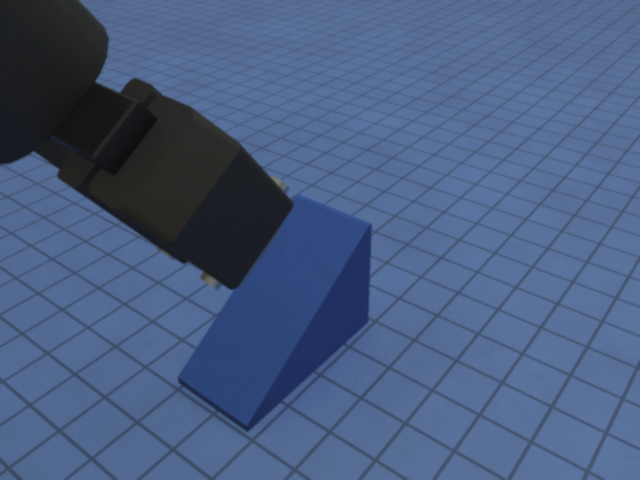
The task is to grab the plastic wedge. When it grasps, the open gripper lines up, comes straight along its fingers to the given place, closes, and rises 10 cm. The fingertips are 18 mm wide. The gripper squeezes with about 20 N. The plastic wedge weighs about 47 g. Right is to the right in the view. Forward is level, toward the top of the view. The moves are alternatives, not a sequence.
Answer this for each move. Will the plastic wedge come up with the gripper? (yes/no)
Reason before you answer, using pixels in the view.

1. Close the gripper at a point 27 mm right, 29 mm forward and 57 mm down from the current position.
Open fingertips: [201, 242] and [340, 329]
Their height above the table: 16 mm
Way in: clear.
The fingers overlap it by 15 mm from their tips.
Width at the pads: 32 mm
Once gripped, the pads press on it head-on.
Weight: about 47 g
Center of mass: [294, 305]
The pads can hold that.
Answer: yes

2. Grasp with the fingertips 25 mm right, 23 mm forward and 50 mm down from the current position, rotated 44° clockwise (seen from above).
Open fingertips: [257, 220] and [248, 354]
Their height above the table: 22 mm
Way in: clear.
The fingers overlap it by 6 mm from their tips.
They meet a corner or a slope.
That's too steep for friction to hold.
Answer: no

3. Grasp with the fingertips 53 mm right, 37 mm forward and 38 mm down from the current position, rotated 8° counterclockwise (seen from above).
Open fingertips: [252, 197] and [423, 262]
Their height above the table: 34 mm
Way in: clear.
The fingers overlap it by 12 mm from their tips.
Width at the pads: 32 mm
Once gripped, the pads press on it head-on.
Weight: about 47 g
Center of mass: [294, 305]
The pads can hold that.
Answer: yes
